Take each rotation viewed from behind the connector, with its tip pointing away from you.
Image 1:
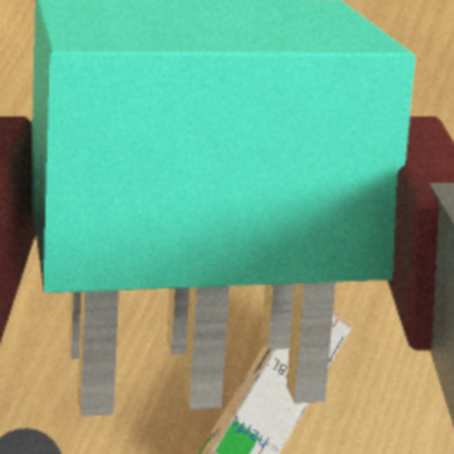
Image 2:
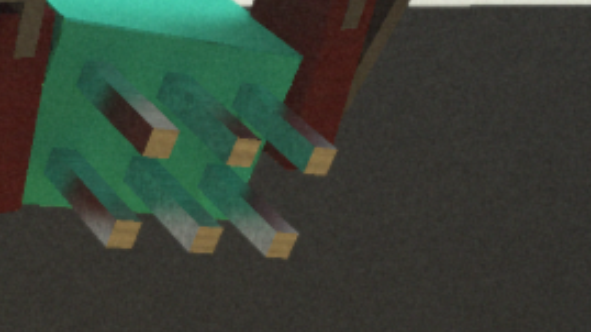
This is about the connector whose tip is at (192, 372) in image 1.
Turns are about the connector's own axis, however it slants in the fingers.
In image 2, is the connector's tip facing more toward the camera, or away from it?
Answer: toward
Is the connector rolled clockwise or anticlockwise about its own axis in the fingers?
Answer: anticlockwise
